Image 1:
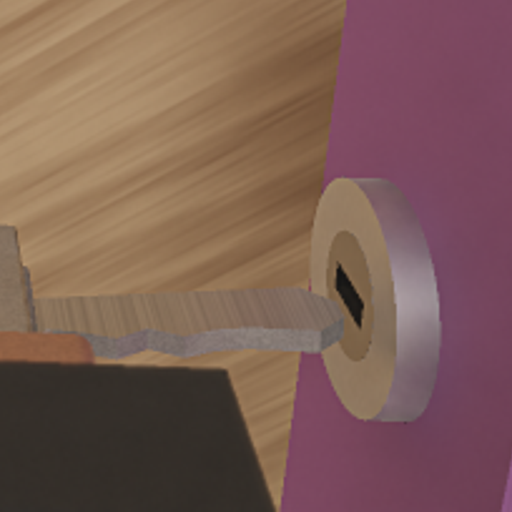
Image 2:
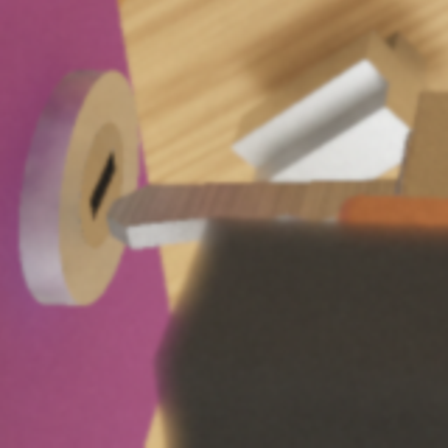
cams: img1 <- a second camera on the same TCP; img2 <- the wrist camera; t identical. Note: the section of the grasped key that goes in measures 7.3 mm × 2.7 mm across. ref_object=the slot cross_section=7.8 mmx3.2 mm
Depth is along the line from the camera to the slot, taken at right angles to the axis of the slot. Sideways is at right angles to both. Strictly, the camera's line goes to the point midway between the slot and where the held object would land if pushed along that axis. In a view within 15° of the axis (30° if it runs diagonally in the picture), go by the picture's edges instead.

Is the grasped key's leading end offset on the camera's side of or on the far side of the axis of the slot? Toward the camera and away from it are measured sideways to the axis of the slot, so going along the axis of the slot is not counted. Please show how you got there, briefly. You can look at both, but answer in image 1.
Image 1: leading end at [339, 320], slot at [349, 294]
Image 2: leading end at [111, 218], slot at [102, 184]
Let g be the gap along the axis, d the offset away from image 1's camera, and s the offset downward in image 1
s ≈ 2.6 mm
In image 1 it looks 1.1 mm out along the axis: 0.94 g + 0.33 d = 1.1
In image 2 it looks 3.4 mm across the axis (down is positive): -0.98 d - 0.18 s = 3.4
Solving: g = 2.6 mm, d = -3.9 mm
Final answer: Camera's side
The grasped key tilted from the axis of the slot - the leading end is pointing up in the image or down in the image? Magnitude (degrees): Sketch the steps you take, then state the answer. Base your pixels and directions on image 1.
Leading end at [339, 320]
20 mm back along its center line: [142, 328]
If it were straight, that would be at [142, 311]
The difference has a component of 16.8 px down in the image
At about 10.21 px/mm, that's 16.8 / 10.21 = 1.6 mm
Its rear end leans asin(1.6 / 20) = 5° that way, so its leading end points up in the image
Final answer: Up, 5°
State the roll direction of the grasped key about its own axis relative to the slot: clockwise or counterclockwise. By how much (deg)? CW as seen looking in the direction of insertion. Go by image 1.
Clockwise, 5°
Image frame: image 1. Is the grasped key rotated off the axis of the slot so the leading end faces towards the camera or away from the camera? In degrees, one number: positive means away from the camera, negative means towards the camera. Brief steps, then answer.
If it were straight, the grasped key would be seen about 71° from end-on
It's seen about 73° from end-on
Its rear end leans 73 - 71 = 2° away from the camera, so its leading end points towards the camera
Final answer: -2
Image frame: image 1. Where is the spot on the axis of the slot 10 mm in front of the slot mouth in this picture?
[253, 290]
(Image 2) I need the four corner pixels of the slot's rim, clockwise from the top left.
[112, 147], [116, 169], [92, 222], [88, 200]
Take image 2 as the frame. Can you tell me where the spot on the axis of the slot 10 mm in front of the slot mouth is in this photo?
[191, 186]
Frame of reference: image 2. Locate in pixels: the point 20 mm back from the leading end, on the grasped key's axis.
[293, 214]
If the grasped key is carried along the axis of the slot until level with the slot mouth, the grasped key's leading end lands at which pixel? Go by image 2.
[88, 217]
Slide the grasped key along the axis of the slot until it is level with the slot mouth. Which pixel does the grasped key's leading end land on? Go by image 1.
[365, 321]
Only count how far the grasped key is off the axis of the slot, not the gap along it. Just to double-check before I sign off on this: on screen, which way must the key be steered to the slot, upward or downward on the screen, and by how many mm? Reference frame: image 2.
Upward, 3.5 mm
